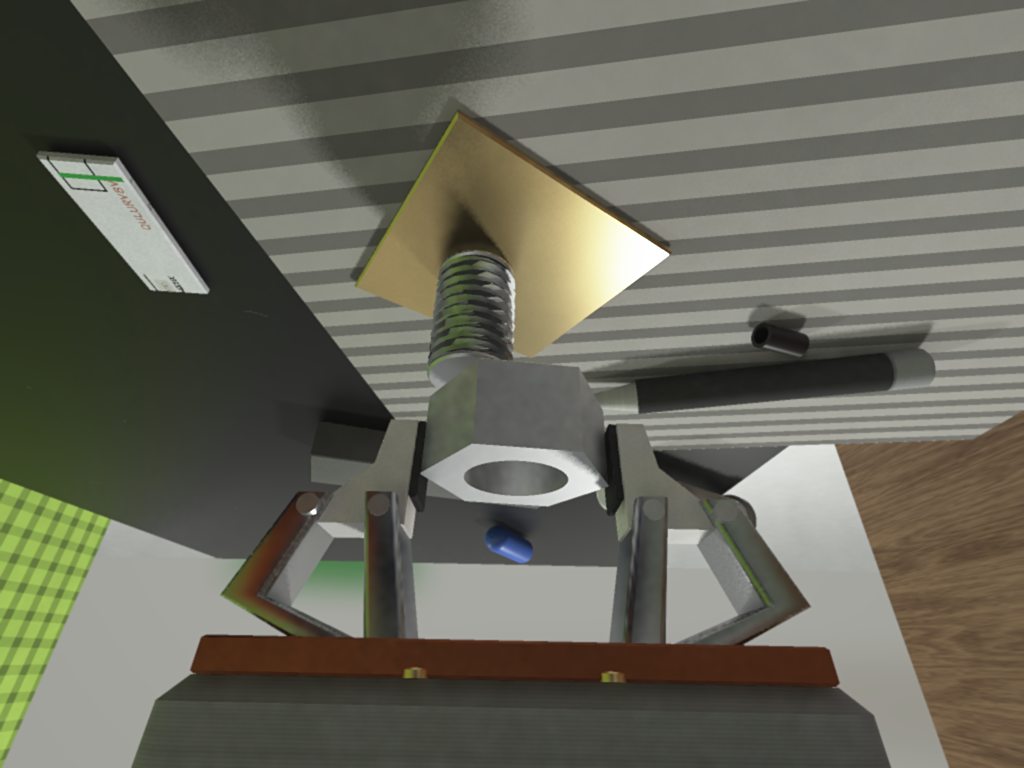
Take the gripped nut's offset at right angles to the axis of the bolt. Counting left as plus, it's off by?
-12.8 mm
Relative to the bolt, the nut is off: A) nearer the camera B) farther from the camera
A
